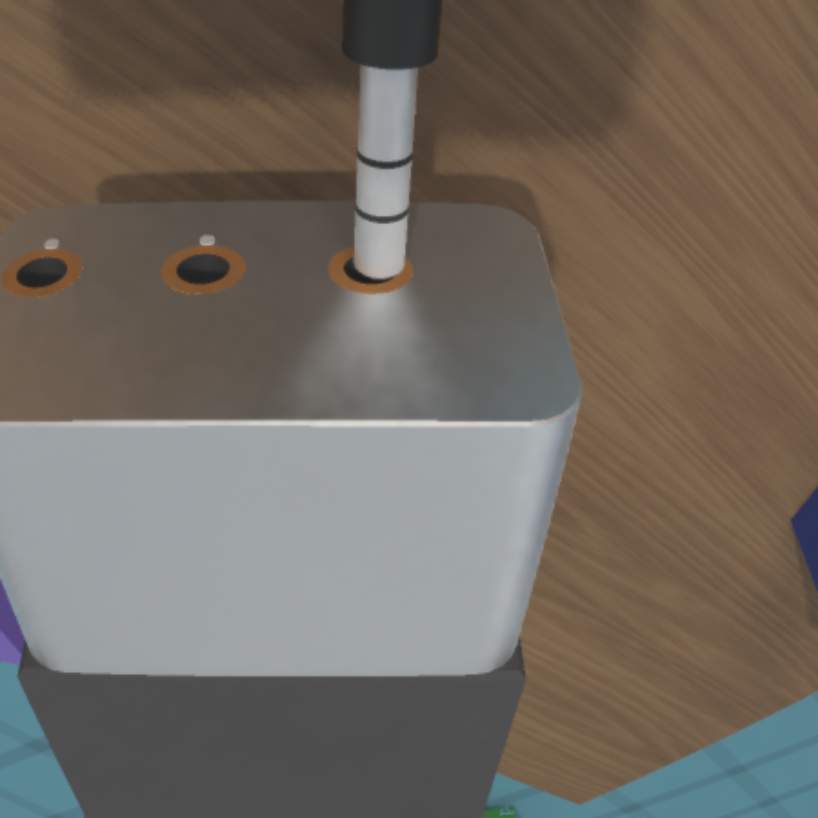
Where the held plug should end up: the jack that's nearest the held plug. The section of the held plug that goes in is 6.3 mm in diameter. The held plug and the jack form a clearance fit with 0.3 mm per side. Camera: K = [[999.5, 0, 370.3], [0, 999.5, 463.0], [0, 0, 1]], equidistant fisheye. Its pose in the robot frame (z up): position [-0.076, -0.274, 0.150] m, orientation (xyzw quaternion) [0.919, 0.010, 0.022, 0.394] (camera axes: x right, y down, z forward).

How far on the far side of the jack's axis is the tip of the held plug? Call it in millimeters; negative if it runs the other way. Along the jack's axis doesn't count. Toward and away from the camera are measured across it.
0
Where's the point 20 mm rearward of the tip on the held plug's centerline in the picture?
(386, 129)
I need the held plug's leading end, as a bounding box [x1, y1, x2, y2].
[361, 258, 396, 279]
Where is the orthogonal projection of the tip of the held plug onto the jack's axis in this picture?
(370, 267)
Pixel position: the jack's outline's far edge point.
(371, 253)
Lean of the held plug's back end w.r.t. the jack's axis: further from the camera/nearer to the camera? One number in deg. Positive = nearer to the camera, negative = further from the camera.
+1
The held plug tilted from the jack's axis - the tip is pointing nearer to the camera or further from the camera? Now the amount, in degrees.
1 degree further
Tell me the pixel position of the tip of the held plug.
(378, 268)
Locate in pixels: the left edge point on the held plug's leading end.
(361, 268)
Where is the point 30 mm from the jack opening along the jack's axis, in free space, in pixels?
(380, 49)
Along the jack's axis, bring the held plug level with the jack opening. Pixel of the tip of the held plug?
(378, 270)
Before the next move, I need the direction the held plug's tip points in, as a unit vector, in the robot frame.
[0.00, -1.00, -0.01]
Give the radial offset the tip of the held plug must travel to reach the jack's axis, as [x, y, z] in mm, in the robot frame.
[-1.0, 0.0, -0.3]
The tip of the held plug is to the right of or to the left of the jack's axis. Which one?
Right
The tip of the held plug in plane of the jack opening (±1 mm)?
Yes
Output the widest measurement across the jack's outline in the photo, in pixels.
54
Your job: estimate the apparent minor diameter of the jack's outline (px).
31
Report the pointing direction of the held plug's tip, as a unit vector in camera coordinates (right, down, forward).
[-0.04, 0.68, 0.73]
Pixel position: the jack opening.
(370, 268)
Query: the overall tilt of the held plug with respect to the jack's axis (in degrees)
1
